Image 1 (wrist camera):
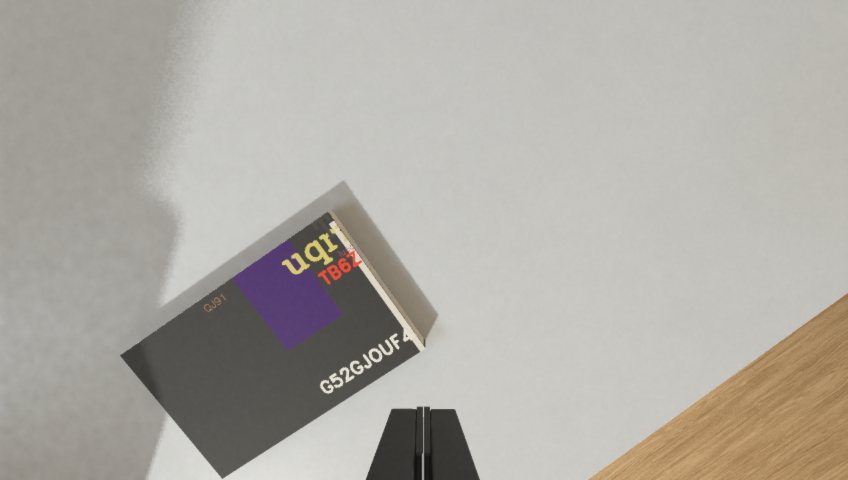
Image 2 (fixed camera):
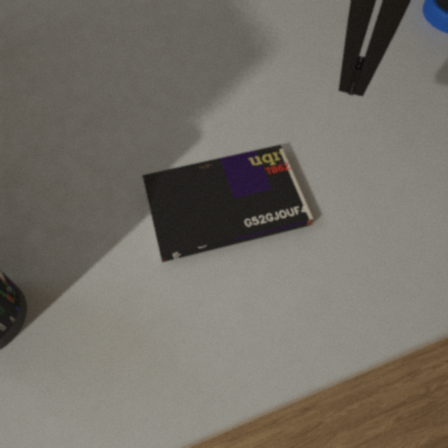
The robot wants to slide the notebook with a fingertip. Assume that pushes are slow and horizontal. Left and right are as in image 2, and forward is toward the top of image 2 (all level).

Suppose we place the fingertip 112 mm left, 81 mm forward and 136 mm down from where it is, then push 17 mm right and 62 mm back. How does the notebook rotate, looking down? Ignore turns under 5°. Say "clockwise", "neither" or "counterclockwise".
neither
